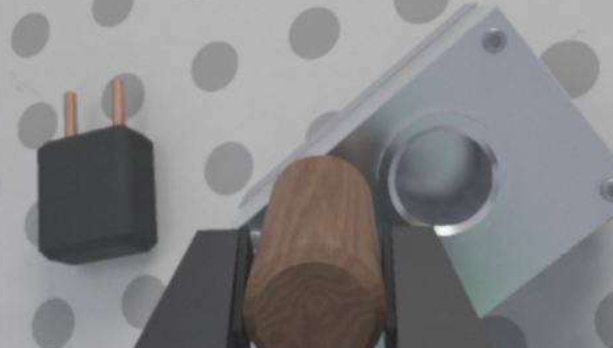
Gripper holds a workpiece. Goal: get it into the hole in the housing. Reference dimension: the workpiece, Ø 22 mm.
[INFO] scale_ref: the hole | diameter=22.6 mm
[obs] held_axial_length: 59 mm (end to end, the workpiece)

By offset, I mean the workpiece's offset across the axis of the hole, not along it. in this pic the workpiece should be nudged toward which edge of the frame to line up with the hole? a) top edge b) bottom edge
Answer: a

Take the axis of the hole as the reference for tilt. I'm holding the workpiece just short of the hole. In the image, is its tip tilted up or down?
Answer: Up

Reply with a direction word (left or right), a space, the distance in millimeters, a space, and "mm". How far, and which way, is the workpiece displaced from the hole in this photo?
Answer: left 27.9 mm

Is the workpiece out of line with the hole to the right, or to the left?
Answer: left
